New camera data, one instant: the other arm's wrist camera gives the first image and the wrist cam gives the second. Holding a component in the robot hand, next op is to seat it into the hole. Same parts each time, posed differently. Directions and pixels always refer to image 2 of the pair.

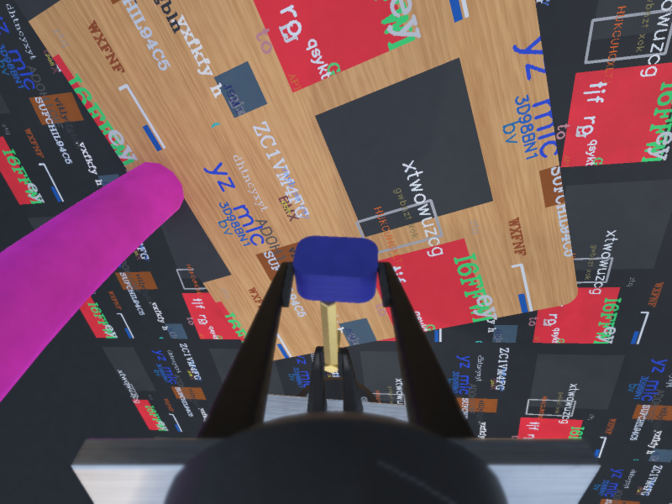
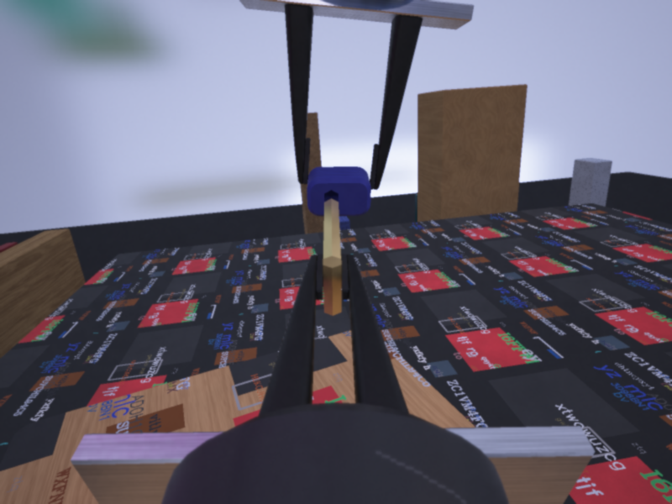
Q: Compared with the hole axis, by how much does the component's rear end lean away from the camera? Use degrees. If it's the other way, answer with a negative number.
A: 0

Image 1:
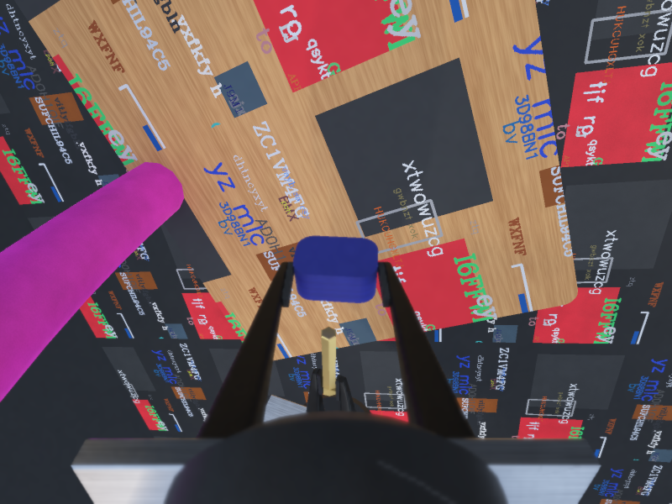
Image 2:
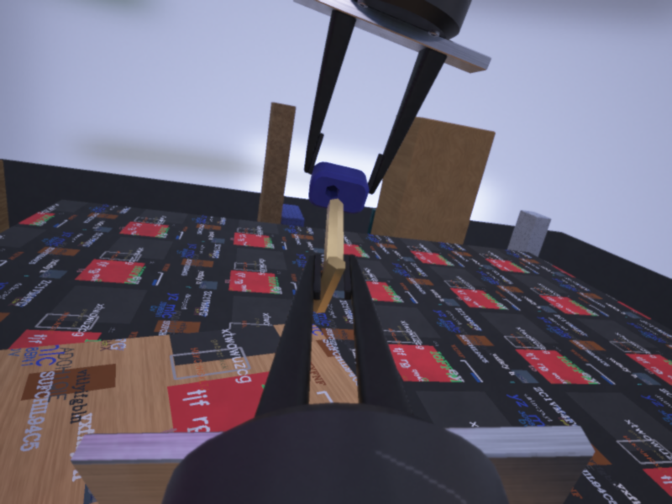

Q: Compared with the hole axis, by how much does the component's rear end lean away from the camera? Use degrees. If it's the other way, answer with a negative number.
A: 0
